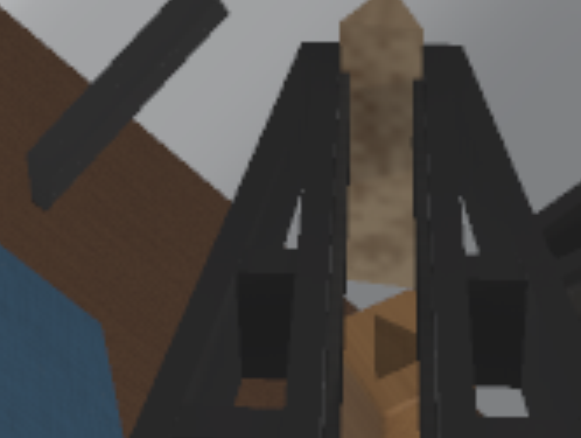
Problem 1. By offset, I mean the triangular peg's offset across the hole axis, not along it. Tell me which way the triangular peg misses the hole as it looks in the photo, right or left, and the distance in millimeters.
Left, 1.4 millimeters
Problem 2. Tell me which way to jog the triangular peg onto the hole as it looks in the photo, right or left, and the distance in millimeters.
Right, 1.4 millimeters
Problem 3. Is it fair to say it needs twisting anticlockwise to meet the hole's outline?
Yes
